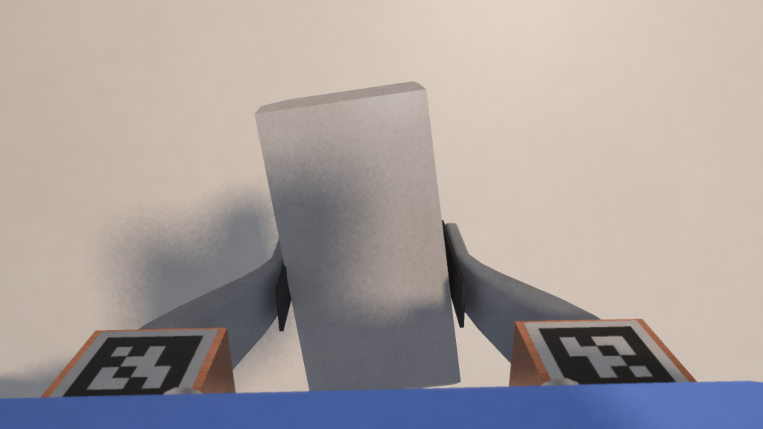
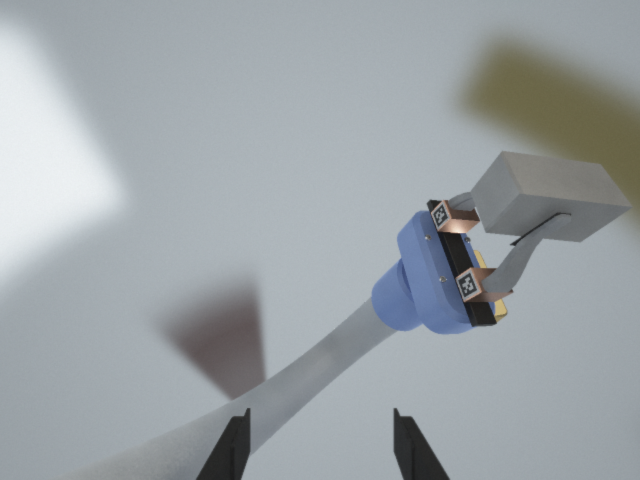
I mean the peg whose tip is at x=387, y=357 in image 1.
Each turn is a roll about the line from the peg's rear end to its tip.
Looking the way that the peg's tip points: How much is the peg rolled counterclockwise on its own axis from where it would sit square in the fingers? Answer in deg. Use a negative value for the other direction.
-2.7
